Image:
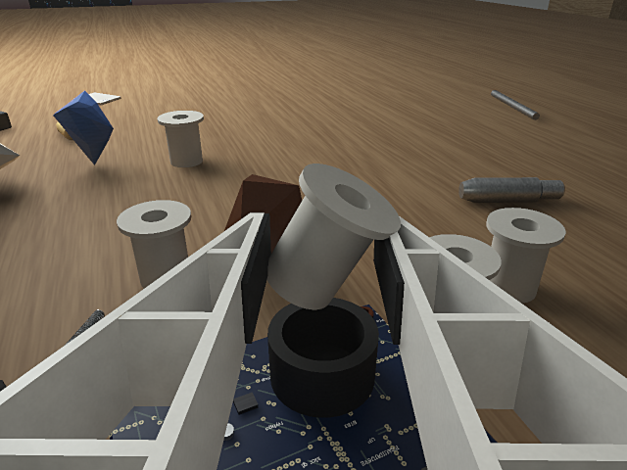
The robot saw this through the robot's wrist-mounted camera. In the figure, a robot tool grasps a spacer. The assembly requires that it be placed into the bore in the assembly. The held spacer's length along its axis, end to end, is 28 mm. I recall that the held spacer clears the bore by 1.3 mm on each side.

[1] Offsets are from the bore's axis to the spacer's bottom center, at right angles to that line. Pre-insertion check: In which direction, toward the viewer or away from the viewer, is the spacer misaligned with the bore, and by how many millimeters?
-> Away from the viewer, 3.7 mm
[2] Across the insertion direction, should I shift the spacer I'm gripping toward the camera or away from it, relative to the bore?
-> I should shift it toward the camera.
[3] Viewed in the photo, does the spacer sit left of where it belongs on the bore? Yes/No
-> Yes
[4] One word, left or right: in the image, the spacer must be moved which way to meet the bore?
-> right
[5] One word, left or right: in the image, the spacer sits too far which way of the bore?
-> left
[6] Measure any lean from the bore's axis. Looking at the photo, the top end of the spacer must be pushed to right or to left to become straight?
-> left
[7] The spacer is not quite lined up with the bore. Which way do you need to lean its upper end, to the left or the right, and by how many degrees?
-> To the left, 27.8°
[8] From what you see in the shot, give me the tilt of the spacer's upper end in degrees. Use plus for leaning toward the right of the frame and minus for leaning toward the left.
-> 27.8°
